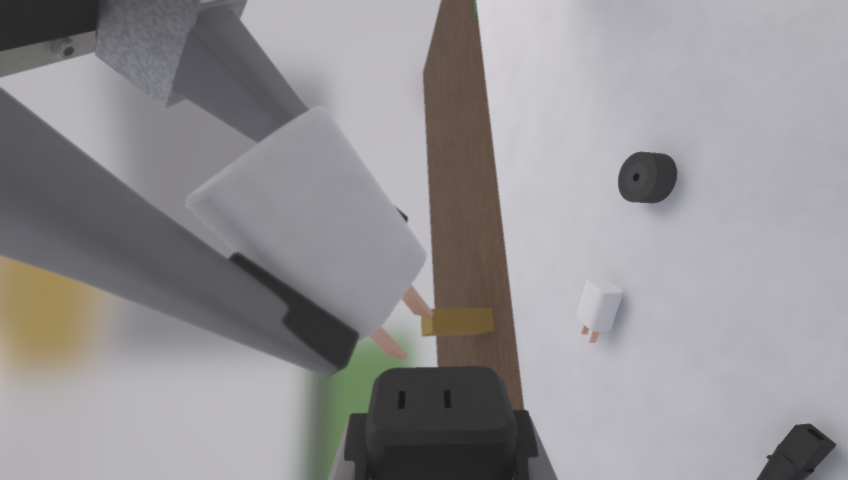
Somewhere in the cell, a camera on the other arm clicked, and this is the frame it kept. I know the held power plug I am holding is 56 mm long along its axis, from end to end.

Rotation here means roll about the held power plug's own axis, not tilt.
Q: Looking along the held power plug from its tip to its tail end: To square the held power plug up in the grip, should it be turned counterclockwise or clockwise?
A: clockwise
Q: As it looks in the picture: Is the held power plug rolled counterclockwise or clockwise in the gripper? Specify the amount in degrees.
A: 21.7° clockwise
